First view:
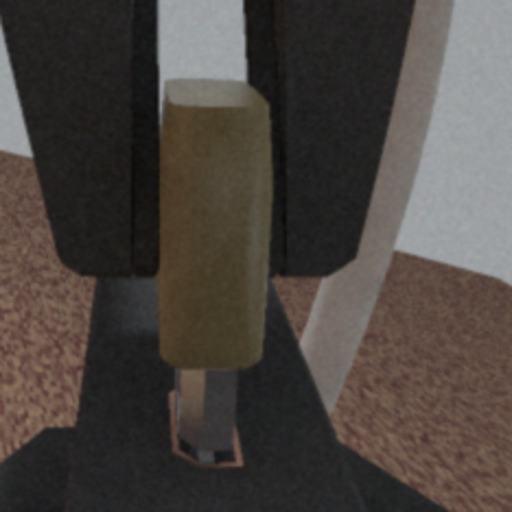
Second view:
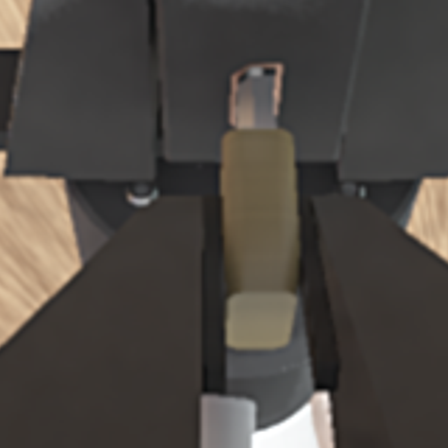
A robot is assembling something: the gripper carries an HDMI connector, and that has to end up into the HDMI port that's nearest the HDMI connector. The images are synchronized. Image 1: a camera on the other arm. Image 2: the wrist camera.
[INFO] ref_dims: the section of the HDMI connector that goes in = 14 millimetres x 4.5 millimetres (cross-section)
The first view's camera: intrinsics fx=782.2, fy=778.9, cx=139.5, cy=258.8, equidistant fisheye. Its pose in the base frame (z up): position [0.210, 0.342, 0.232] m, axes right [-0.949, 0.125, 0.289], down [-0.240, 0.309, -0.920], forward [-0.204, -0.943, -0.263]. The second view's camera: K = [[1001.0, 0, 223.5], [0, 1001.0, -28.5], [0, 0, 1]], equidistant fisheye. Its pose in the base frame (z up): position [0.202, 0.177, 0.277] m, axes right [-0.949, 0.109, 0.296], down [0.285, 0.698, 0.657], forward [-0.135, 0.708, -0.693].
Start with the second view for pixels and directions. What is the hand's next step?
It's lined up and straight, so push it straight in.
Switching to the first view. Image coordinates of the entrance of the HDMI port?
[202, 420]
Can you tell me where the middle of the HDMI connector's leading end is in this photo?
[200, 411]
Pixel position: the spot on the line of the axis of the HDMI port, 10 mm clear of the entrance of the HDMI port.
[206, 324]
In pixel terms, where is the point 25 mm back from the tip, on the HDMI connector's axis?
[210, 147]
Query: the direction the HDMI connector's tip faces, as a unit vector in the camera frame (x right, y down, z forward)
[0.00, 0.94, 0.34]
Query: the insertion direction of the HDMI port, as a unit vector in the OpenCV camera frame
[0.00, 0.94, 0.34]
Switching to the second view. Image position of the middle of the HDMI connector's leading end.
[253, 106]
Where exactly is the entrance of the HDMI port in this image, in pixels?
[254, 100]
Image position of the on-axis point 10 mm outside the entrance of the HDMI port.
[256, 166]
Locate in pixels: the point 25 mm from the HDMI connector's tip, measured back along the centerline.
[259, 284]
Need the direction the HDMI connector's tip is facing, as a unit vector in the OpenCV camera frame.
[-0.01, -0.74, 0.68]
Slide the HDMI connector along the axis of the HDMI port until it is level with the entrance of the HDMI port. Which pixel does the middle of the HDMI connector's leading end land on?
[253, 100]
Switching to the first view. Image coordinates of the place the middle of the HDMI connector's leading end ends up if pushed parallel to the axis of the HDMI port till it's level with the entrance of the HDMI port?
[200, 420]
